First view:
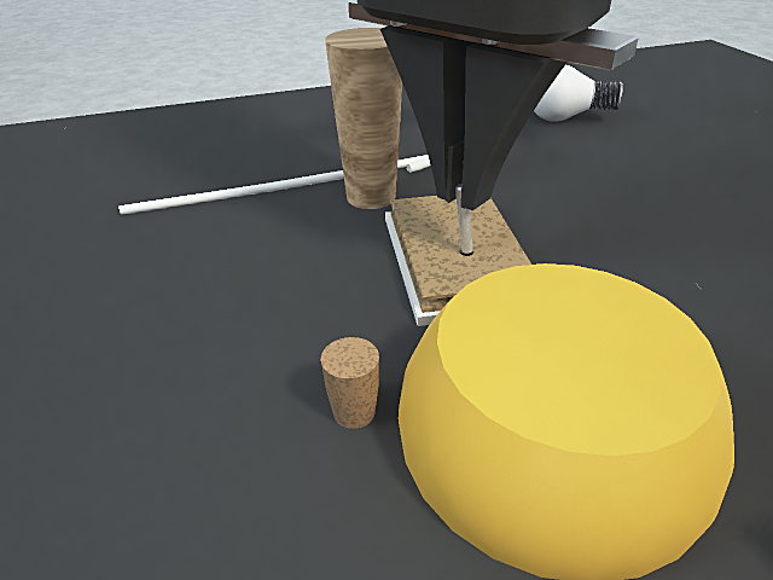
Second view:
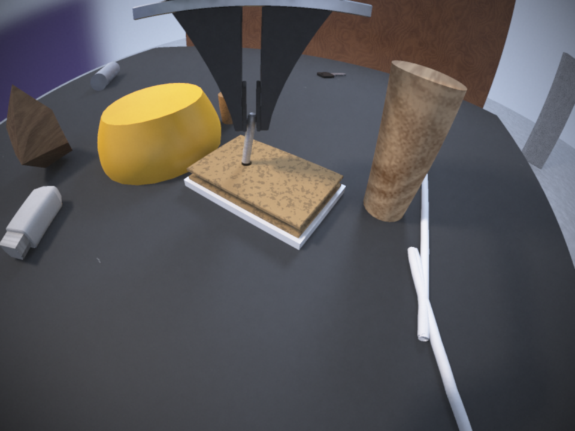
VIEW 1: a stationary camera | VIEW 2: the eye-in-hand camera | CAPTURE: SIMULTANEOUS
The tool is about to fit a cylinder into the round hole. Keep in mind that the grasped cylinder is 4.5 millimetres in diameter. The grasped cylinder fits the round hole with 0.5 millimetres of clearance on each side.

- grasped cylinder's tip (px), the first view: (467, 251)
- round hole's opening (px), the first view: (466, 251)
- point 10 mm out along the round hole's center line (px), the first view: (468, 230)
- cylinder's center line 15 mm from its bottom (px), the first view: (464, 218)
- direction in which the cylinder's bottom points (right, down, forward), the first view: [0.16, 0.82, 0.55]
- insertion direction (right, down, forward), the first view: [0.02, 0.79, 0.61]
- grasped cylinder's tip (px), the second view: (245, 162)
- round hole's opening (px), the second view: (246, 163)
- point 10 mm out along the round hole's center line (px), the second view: (246, 147)
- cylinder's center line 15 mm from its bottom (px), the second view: (248, 138)
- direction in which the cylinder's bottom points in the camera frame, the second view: [-0.20, 0.72, 0.66]
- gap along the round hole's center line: 0 mm
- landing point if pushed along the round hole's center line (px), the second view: (245, 162)
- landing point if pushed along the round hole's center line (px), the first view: (467, 252)
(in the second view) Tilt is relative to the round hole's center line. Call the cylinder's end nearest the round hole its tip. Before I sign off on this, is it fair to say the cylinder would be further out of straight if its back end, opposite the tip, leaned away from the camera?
Yes
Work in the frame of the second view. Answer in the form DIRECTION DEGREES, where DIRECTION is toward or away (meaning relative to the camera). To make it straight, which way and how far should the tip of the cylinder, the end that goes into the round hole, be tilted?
away 2
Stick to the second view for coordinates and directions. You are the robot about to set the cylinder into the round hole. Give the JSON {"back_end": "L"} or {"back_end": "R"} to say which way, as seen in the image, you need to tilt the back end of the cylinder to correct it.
{"back_end": "L"}
